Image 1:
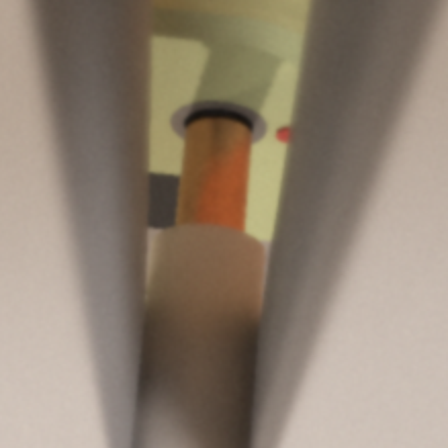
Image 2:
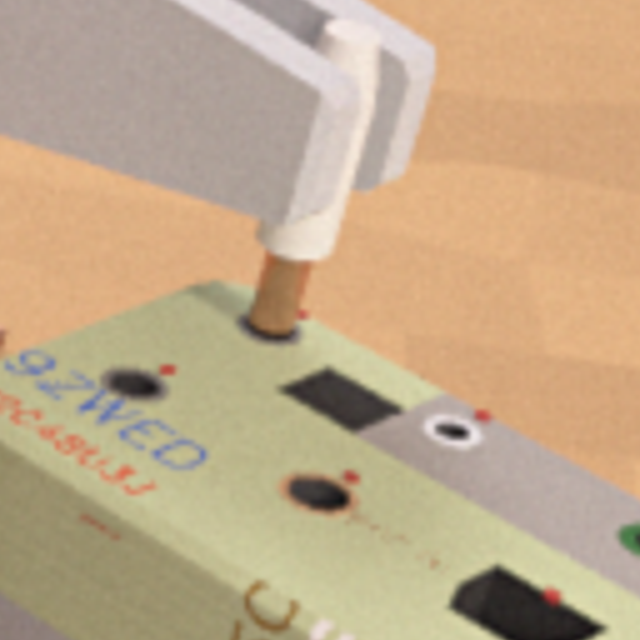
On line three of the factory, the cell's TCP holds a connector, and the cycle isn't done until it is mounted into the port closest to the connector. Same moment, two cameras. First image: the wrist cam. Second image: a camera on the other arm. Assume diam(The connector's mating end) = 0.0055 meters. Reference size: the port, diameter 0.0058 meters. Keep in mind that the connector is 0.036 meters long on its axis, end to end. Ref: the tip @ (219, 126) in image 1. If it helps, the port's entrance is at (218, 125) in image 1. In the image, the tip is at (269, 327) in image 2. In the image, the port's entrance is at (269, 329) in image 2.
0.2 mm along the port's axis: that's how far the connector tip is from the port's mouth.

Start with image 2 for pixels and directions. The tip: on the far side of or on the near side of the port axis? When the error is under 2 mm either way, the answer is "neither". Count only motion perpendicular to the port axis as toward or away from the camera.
neither
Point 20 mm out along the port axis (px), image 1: (197, 354)
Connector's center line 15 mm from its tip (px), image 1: (204, 295)
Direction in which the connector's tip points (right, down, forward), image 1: [0.10, -0.92, 0.39]
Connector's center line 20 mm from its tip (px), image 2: (314, 167)
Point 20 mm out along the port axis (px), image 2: (314, 169)
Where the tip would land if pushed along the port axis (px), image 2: (269, 328)
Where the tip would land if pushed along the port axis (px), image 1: (219, 124)
